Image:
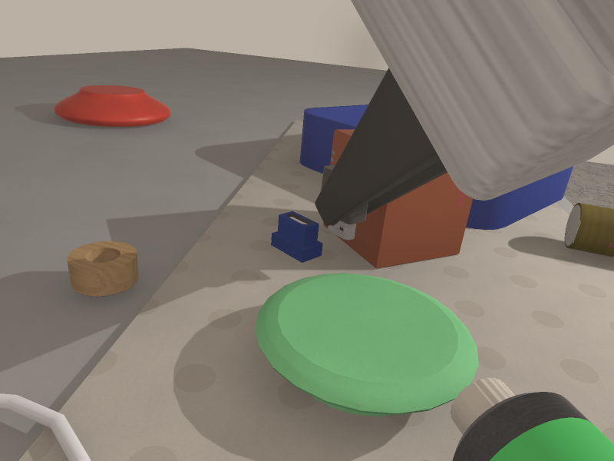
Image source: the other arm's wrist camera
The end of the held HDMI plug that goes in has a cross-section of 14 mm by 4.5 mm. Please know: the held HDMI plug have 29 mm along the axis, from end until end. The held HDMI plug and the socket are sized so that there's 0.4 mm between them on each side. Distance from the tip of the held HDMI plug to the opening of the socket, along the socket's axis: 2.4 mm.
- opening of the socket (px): [298, 219]
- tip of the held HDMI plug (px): [339, 234]
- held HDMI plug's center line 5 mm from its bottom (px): [340, 223]
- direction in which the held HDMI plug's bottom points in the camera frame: [-0.09, 0.91, 0.40]
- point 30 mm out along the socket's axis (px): [304, 157]
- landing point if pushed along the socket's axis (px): [338, 239]
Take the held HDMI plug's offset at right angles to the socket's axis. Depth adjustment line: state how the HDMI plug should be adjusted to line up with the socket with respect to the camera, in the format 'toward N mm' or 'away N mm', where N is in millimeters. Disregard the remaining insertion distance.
away 18.1 mm
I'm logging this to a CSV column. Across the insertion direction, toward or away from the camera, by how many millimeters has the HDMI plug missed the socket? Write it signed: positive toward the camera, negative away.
18.1
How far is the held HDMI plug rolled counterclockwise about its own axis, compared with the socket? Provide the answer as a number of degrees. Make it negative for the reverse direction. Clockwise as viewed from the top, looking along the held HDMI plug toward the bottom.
-4
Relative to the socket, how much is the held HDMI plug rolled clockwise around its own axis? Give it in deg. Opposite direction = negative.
4
